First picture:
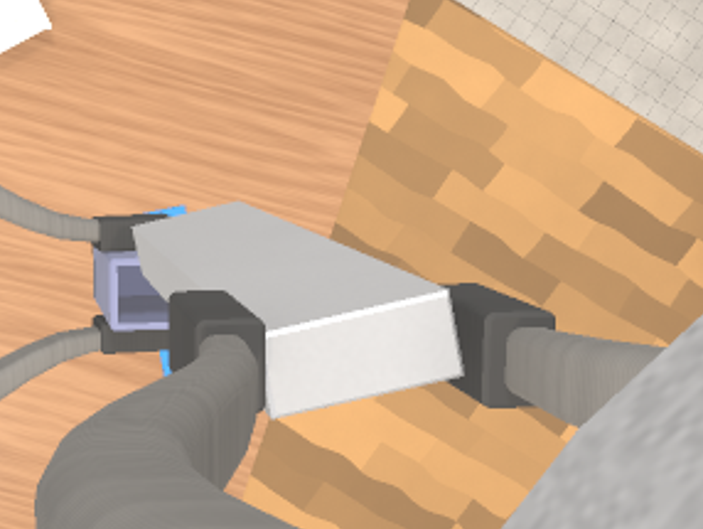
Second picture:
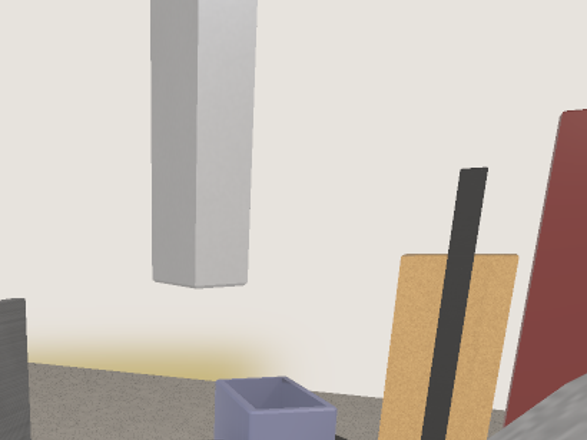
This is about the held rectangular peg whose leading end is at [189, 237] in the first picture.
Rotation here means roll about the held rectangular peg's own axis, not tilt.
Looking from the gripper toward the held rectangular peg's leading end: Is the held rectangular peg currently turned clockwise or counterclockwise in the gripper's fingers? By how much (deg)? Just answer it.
Counterclockwise, 12°
